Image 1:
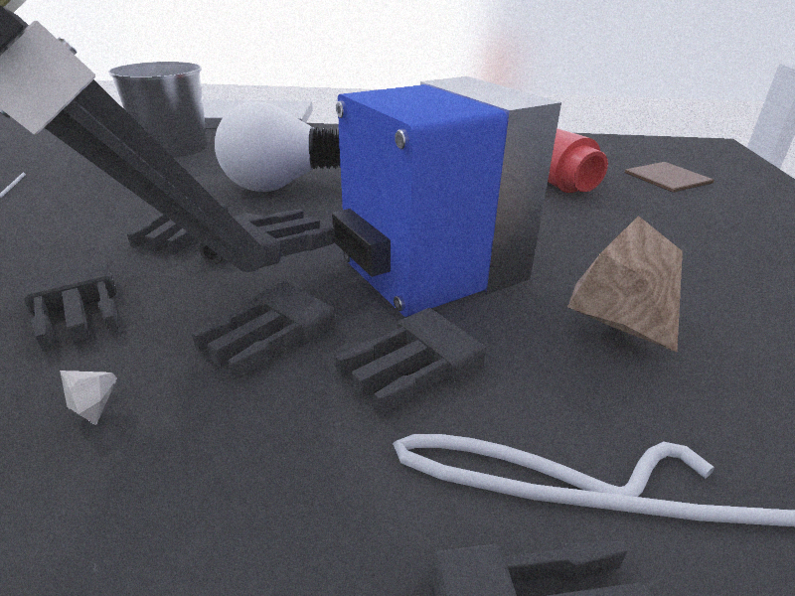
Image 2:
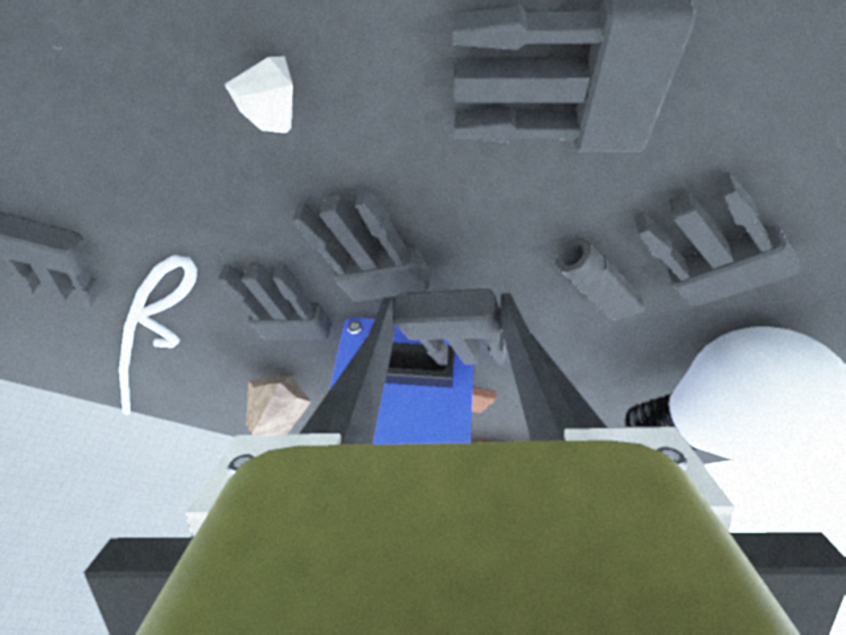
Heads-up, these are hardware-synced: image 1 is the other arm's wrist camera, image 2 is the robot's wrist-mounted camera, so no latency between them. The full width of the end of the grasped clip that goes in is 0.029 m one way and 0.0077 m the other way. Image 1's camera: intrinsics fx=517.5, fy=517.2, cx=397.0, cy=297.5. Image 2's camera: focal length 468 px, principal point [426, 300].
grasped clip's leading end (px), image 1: [316, 226]
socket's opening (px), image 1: [350, 243]
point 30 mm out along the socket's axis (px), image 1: [284, 260]
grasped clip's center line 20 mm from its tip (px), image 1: [279, 234]
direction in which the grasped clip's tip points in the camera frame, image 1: [0.70, -0.27, 0.66]
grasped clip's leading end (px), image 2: [472, 355]
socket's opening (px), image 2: [409, 358]
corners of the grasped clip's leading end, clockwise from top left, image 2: [441, 346], [505, 345], [505, 364], [439, 364]
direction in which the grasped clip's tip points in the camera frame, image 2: [0.30, 0.43, 0.85]
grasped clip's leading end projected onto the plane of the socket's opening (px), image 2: [472, 360]
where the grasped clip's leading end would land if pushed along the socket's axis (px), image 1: [325, 223]

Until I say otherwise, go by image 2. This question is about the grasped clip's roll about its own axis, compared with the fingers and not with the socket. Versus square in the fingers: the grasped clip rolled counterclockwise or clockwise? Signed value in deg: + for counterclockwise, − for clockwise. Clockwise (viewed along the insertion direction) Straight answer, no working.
-6

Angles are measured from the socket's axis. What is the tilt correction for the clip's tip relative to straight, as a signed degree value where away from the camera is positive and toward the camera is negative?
-6°

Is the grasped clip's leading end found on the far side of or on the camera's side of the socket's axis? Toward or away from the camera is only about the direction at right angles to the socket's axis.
camera's side

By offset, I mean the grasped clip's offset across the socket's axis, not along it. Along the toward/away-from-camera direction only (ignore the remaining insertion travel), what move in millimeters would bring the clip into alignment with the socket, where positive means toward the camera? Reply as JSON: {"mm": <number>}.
{"mm": -2}
